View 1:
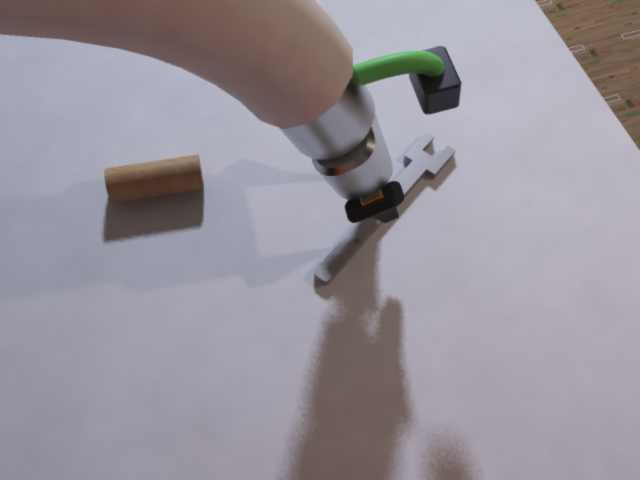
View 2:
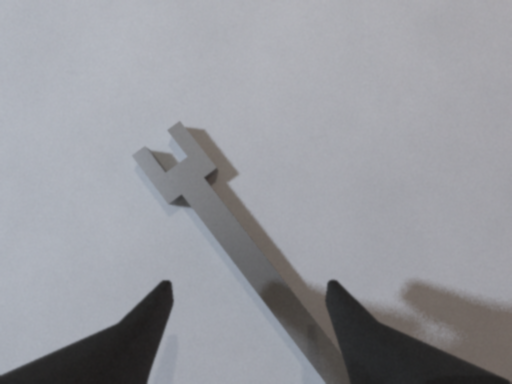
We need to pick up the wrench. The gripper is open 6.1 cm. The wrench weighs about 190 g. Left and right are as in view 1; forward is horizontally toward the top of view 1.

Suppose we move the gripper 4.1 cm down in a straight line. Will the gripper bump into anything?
Yes
